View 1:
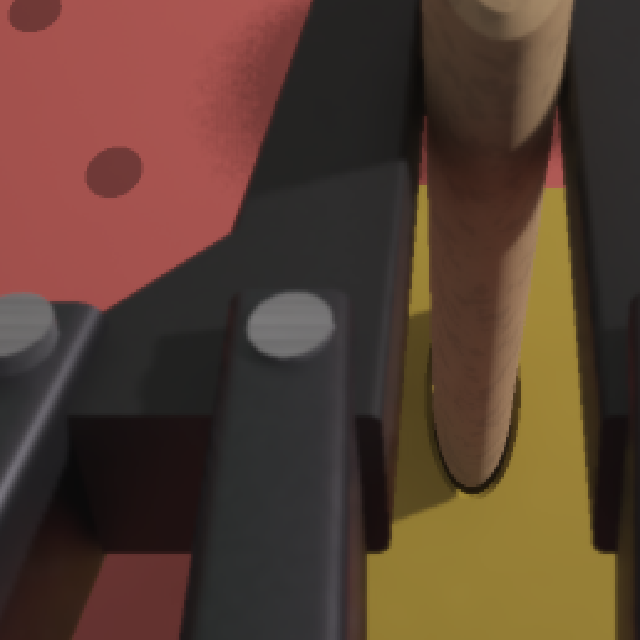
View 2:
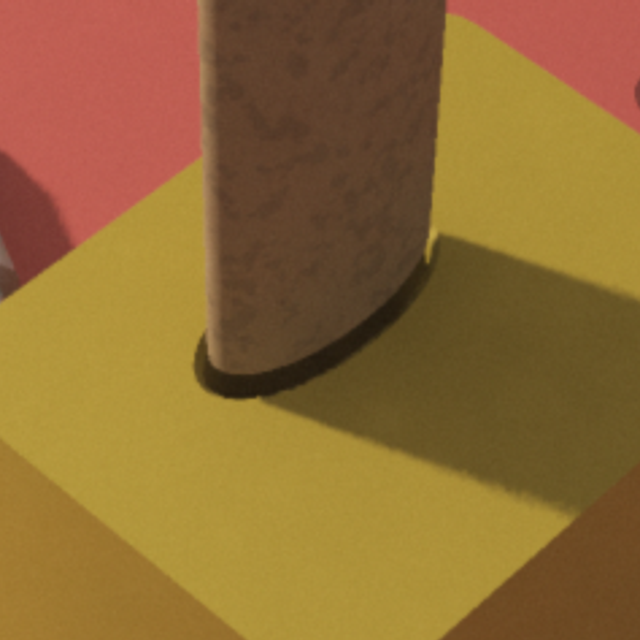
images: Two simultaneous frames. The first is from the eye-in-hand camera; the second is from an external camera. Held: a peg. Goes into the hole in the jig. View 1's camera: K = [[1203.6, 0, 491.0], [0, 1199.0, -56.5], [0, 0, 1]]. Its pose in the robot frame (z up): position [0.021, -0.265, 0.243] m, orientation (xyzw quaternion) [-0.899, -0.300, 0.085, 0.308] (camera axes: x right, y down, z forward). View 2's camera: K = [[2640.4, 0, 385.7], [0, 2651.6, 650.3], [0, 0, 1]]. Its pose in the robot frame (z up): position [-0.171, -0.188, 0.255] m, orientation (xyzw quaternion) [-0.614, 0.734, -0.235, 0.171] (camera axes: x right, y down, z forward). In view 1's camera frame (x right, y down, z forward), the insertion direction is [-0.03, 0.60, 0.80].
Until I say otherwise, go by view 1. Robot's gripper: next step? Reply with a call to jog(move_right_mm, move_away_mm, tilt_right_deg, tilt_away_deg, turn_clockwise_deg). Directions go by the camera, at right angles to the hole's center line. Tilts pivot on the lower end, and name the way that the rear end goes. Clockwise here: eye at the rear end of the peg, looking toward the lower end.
jog(0.1, 0.1, 0, 0, 0)
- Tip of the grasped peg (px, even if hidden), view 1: (472, 386)
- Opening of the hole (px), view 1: (472, 388)
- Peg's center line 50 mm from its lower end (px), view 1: (480, 247)
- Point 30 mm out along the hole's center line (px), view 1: (477, 314)
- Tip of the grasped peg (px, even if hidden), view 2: (320, 295)
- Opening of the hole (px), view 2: (318, 303)
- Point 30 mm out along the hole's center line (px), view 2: (324, 68)
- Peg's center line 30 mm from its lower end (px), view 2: (326, 58)
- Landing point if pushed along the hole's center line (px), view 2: (320, 303)
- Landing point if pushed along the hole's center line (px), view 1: (472, 389)
